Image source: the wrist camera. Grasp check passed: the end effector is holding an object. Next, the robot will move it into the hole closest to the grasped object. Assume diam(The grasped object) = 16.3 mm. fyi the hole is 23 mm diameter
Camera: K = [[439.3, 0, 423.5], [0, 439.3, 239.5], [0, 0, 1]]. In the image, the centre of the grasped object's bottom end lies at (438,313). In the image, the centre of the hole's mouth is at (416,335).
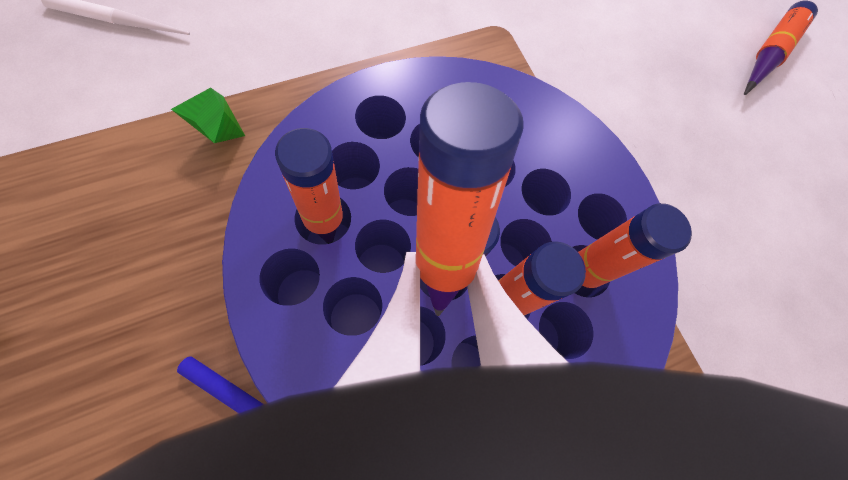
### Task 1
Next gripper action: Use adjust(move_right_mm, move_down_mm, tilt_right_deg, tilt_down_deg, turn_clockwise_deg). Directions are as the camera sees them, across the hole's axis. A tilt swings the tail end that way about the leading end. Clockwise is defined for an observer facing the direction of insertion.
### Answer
adjust(-4.8, 4.6, 5, 11, 0)

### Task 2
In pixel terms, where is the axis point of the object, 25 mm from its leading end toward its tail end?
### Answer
(443,284)

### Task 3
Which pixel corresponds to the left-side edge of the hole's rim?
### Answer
(386,335)

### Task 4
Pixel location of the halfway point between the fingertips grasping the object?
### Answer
(444,269)

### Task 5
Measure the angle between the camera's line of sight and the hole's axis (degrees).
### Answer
8

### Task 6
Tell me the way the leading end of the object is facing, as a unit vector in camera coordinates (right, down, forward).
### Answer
[-0.03, 0.48, 0.87]

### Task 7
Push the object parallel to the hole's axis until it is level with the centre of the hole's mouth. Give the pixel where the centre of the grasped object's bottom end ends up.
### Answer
(428,323)

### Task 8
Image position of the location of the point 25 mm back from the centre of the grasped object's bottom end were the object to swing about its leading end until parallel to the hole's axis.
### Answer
(450,300)
